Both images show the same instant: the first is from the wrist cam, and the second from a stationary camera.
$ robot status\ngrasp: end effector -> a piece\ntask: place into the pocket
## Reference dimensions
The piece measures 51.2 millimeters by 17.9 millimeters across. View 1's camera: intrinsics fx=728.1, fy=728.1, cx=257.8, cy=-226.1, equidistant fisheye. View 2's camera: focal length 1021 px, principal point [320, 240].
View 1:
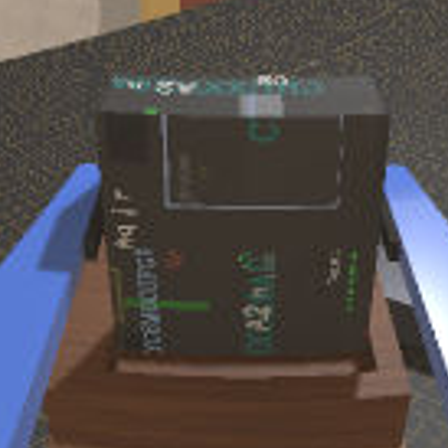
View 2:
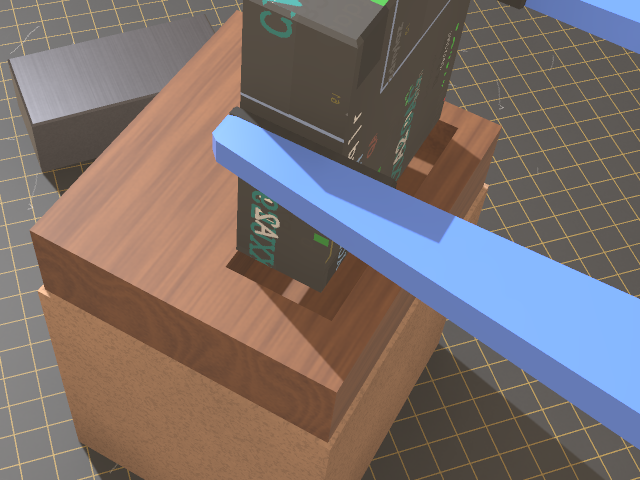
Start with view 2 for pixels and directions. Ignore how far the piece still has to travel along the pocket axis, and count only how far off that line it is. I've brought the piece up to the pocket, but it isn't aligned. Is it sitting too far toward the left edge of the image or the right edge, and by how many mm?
The left edge, 1.3 mm
